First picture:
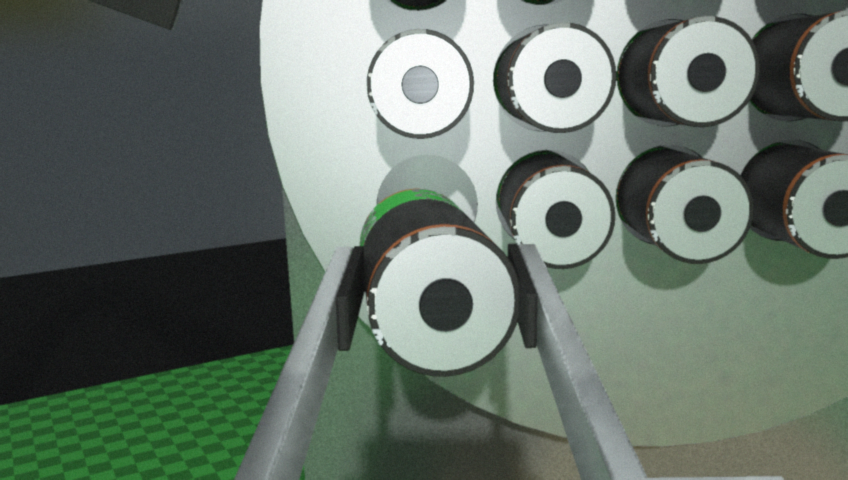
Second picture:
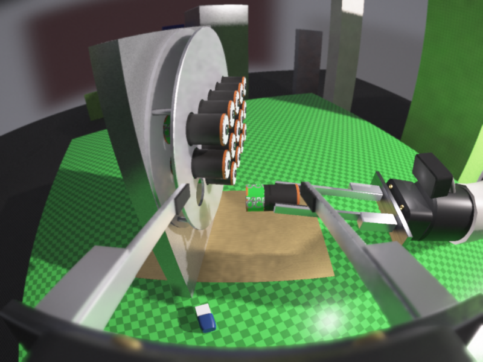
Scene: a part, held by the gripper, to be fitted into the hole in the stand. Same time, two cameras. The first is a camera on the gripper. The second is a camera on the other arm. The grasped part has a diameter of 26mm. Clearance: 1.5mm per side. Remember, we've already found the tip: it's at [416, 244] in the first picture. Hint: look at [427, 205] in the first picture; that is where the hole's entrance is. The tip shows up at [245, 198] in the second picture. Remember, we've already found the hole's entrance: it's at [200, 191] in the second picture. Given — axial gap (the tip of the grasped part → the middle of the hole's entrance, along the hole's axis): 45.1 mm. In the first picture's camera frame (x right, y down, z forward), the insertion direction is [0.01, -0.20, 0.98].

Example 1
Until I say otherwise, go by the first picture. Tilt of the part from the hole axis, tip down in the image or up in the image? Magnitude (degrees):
0 degrees
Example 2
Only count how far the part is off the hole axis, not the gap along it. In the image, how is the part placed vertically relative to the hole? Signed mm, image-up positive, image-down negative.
-1.9 mm
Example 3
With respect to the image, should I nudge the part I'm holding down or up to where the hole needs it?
up
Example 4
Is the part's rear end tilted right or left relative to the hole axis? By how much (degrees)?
Right, 7 degrees
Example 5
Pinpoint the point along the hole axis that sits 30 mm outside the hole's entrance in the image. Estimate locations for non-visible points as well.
[426, 224]
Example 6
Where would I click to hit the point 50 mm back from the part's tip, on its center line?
[445, 303]
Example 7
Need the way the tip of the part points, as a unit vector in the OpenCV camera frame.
[-0.11, -0.19, 0.98]
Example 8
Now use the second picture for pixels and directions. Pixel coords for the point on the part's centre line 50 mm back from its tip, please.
[297, 197]
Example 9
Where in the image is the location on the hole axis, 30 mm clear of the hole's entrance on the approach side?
[230, 194]
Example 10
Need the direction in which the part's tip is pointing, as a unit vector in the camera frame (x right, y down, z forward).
[-1.00, 0.01, 0.02]
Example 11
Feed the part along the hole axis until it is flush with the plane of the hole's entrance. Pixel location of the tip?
[200, 194]
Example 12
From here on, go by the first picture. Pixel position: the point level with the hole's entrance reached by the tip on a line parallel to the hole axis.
[419, 212]
